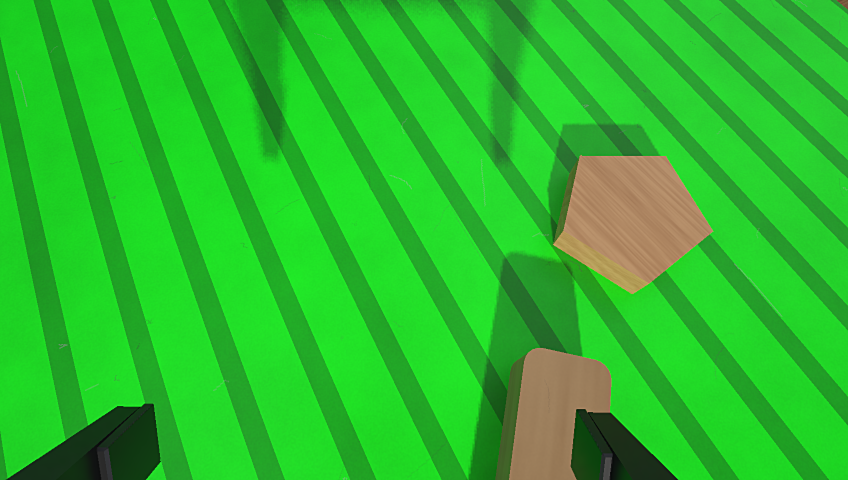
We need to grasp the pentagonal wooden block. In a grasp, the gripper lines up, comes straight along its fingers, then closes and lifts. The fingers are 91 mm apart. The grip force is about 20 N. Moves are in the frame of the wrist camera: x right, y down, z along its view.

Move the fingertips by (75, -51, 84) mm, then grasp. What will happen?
A finger hits the pentagonal wooden block on the way in.
